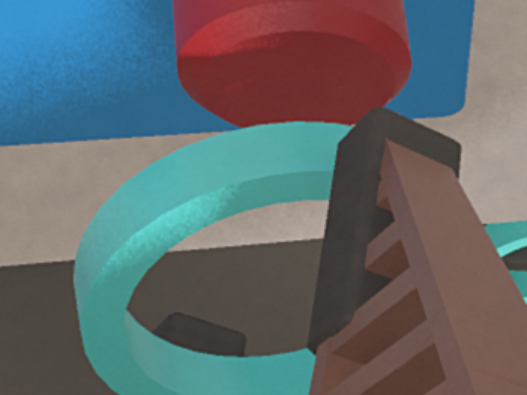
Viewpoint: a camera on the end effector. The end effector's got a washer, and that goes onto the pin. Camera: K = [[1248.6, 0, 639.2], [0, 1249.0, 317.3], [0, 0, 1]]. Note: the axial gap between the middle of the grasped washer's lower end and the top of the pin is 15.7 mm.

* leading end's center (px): (279, 261)
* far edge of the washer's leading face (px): (298, 370)
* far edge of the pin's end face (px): (302, 135)
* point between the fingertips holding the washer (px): (287, 250)
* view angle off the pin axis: 57.3°
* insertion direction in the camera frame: [-0.18, -0.92, 0.35]
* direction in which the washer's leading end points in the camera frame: [-0.35, -0.76, 0.54]
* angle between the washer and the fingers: 21.4°
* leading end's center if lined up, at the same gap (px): (313, 219)
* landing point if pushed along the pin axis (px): (267, 134)

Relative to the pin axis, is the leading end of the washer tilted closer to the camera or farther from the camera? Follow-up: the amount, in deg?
farther, 15.6°

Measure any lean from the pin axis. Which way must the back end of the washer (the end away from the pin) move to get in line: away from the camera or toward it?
Away from the camera

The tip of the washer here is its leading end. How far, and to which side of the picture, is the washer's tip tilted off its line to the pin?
7.2° to the left

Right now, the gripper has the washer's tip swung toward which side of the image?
Left

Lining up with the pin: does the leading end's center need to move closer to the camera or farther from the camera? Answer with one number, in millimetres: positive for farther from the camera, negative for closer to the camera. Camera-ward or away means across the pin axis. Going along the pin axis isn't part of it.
-9.4

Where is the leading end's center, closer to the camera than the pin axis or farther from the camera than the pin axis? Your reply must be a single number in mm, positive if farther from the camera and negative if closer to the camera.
9.4
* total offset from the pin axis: 10.1 mm
